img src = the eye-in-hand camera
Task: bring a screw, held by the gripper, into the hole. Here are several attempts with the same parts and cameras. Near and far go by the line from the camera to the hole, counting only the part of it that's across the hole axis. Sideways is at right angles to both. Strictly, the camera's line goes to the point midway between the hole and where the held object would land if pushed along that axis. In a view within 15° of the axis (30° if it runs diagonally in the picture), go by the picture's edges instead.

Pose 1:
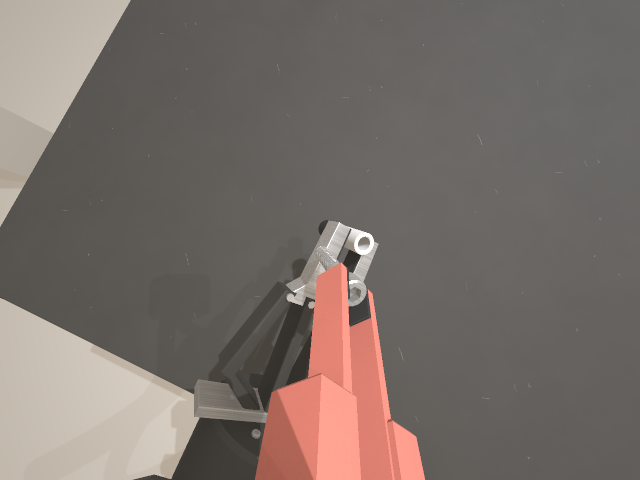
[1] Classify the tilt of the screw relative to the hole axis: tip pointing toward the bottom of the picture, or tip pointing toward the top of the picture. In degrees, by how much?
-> 9 degrees up
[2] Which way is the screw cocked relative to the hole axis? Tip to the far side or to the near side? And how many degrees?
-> 3 degrees to the far side
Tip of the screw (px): (321, 252)

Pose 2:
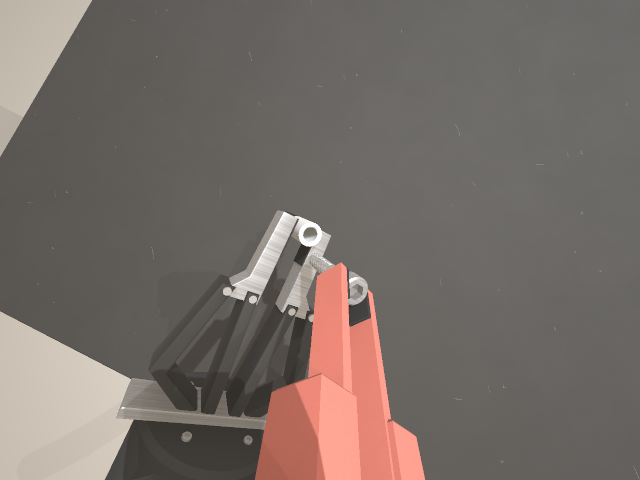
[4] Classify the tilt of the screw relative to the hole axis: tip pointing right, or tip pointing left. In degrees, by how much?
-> 0 degrees
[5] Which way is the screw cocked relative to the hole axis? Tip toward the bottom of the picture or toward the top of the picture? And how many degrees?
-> 0 degrees
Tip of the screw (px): (314, 259)

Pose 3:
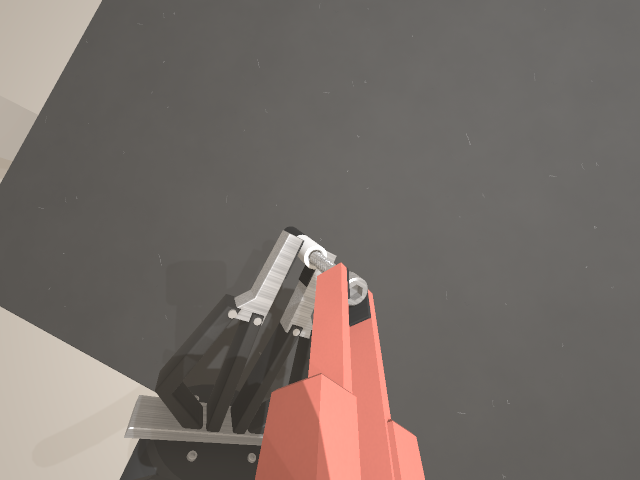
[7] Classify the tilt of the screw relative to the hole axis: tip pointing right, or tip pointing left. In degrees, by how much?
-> 0 degrees
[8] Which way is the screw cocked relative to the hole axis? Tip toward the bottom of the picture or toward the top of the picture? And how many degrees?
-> 0 degrees
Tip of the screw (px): (316, 257)

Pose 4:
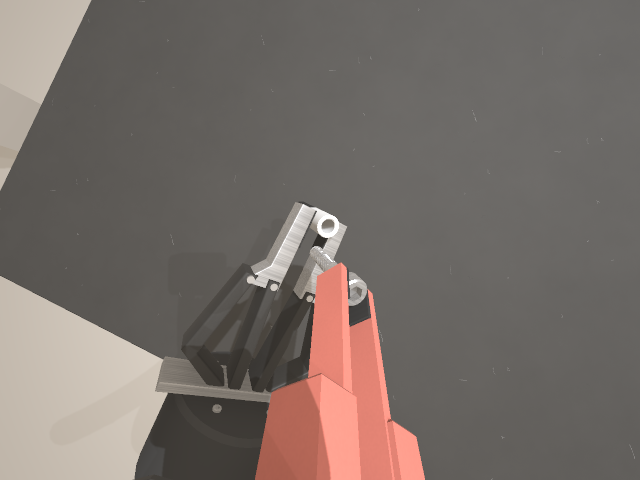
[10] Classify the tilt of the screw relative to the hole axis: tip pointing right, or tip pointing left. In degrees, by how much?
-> 0 degrees
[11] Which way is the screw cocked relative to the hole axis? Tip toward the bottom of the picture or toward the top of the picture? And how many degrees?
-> 3 degrees up
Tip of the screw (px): (315, 252)

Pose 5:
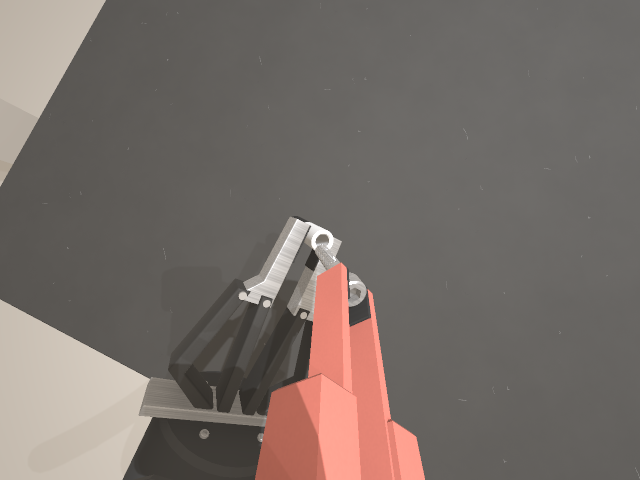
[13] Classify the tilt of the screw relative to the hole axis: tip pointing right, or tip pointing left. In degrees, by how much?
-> 6 degrees right
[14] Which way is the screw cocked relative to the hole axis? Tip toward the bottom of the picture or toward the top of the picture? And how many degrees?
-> 7 degrees up
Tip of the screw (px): (321, 250)

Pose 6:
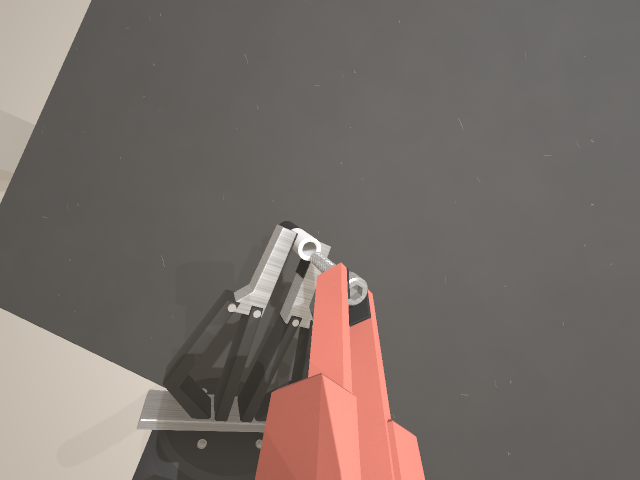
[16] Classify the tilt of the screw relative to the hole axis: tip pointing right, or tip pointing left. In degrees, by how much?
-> 0 degrees
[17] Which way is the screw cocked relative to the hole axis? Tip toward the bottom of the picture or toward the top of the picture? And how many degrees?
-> 0 degrees
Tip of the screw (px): (316, 257)

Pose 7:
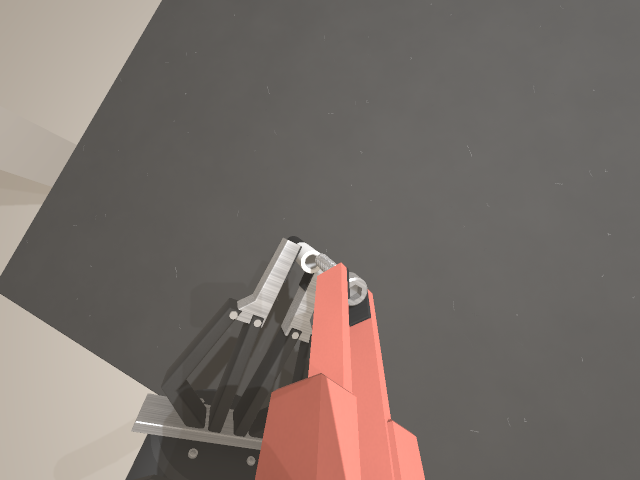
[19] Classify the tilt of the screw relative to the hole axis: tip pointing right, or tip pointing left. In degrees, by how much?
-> 1 degree right
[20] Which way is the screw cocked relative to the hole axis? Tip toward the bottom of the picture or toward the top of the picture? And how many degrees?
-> 2 degrees up
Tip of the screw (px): (321, 259)
